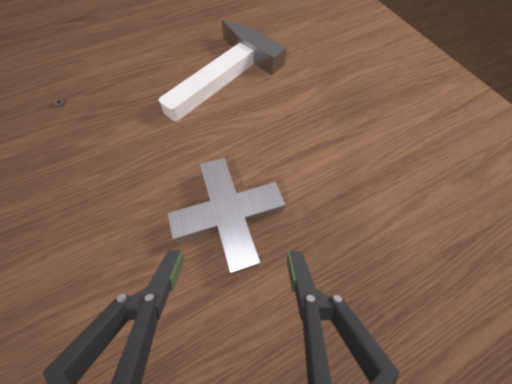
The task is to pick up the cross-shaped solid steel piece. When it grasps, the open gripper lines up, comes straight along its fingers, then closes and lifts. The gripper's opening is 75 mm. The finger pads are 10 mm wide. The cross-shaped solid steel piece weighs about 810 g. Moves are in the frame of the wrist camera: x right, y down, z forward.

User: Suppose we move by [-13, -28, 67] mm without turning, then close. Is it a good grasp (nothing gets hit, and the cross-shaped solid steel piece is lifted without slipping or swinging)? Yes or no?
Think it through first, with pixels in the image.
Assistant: Open fingertips: [189, 210] and [266, 211]
Their height above the table: 21 mm
Way in: a finger hits the cross-shaped solid steel piece at [179, 215].
Answer: No

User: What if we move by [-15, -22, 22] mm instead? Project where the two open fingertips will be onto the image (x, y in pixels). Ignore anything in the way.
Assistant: [172, 221] and [264, 222]

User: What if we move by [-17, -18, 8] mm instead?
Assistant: [163, 229] and [263, 230]

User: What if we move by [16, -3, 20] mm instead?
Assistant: [211, 245] and [304, 246]

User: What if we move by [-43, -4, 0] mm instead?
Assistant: [125, 250] and [228, 251]

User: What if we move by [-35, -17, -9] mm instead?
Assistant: [128, 234] and [237, 235]

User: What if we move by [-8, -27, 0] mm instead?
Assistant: [173, 217] and [276, 219]

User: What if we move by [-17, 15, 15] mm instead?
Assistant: [167, 269] and [263, 270]
